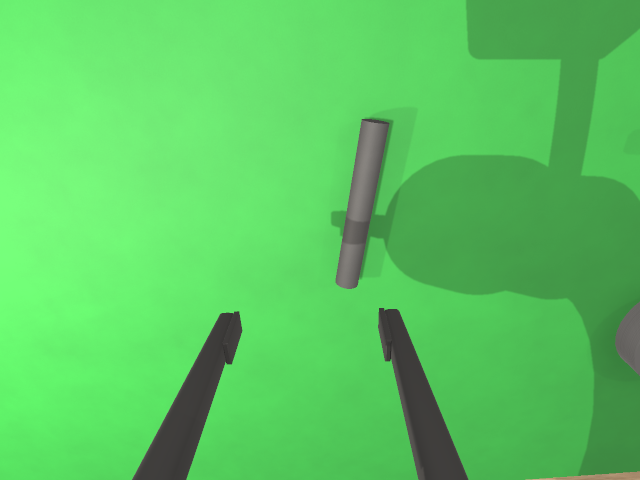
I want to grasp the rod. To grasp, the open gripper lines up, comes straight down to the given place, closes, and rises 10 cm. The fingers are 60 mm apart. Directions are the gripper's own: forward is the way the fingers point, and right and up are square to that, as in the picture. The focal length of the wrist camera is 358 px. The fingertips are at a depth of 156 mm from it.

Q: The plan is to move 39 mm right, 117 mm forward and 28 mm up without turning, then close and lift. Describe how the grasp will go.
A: The fingers miss it, and close on air.

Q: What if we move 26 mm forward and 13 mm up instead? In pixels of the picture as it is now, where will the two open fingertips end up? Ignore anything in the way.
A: [248, 265] and [371, 262]

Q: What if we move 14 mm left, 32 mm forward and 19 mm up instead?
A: [222, 250] and [342, 246]
